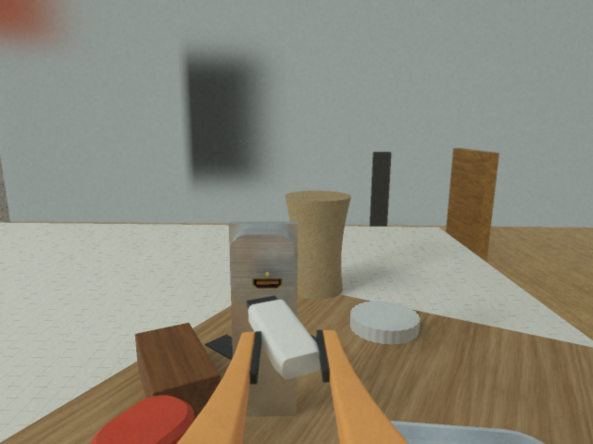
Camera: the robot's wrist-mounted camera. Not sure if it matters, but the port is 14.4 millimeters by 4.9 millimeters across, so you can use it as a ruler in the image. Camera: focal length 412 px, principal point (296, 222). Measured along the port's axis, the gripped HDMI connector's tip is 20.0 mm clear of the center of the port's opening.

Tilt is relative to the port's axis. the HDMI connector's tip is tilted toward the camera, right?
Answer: yes

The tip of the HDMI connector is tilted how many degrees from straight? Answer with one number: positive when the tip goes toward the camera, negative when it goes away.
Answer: +2.3°

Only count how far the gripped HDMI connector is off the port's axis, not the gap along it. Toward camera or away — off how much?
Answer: 2 mm away from the camera.

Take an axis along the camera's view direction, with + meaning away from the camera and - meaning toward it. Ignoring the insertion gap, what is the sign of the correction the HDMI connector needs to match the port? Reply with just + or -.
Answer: -

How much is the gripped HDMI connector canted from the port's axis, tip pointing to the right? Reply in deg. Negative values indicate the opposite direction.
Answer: -21.1

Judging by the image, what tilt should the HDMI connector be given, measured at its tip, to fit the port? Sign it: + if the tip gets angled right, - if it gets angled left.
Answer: 21.1°

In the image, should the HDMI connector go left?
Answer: No
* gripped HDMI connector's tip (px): (260, 302)
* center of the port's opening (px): (267, 283)
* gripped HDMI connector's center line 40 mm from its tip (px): (292, 350)
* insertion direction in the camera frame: [-0.03, -0.22, 0.97]
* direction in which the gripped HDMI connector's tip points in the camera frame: [-0.37, -0.29, 0.88]
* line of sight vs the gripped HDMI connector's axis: 33.1°
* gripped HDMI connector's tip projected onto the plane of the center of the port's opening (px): (263, 286)
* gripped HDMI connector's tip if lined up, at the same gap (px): (265, 299)
